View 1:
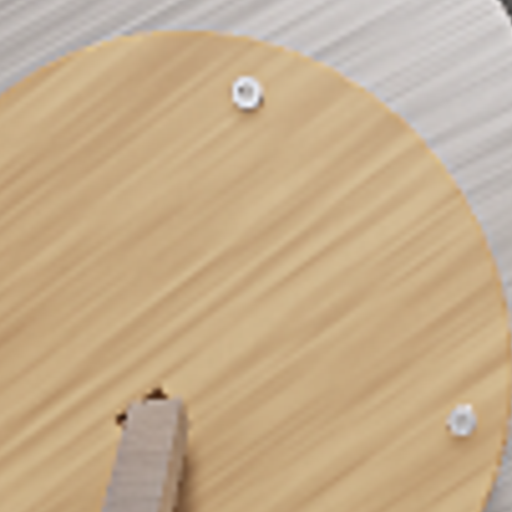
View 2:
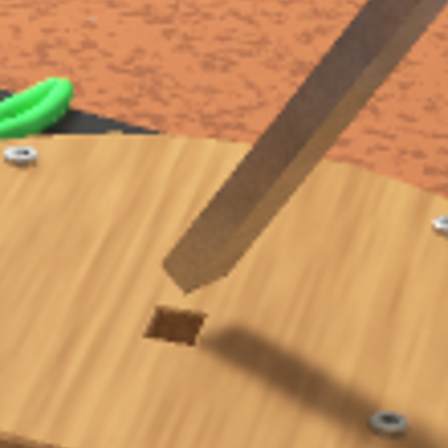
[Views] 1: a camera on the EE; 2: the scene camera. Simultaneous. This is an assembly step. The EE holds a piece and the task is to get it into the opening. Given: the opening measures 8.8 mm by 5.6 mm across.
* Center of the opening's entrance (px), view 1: (147, 420)
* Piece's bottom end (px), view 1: (160, 413)
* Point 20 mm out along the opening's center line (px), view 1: (113, 426)
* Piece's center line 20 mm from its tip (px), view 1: (142, 493)
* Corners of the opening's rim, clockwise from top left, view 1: (114, 421), (158, 389), (180, 419), (136, 451)
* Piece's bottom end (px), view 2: (193, 270)
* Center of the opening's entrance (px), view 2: (176, 325)
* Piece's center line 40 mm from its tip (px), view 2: (364, 55)
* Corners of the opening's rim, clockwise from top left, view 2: (160, 306), (206, 314), (192, 344), (146, 336)
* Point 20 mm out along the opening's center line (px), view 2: (193, 171)
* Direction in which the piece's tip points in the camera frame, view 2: [-0.44, 0.58, 0.68]
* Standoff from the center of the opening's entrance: 0.59 cm
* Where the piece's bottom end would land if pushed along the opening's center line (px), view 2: (188, 314)
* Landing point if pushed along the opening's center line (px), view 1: (168, 411)
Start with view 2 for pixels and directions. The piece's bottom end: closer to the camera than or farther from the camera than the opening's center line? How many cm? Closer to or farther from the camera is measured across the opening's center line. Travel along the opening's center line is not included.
Farther, 0.35 cm
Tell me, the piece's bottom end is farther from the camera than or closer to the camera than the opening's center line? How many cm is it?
Farther, 0.35 cm
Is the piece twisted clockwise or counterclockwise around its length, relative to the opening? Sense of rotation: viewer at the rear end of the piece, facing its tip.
Clockwise
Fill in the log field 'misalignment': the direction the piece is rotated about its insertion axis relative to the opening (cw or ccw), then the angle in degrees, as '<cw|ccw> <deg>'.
cw 28
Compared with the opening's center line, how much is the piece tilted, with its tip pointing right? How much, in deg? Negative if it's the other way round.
-24
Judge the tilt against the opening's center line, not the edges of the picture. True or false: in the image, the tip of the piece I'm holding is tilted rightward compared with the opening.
False
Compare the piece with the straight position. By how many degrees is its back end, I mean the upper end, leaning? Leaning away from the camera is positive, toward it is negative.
-21°
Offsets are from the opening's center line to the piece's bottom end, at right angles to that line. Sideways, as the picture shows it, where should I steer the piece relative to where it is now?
Further left
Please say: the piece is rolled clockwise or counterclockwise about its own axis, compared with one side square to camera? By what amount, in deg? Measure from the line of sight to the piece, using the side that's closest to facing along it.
Hard to tell from this view: probably between 32° clockwise and 4° clockwise. I'd look again from closer, or from another side.
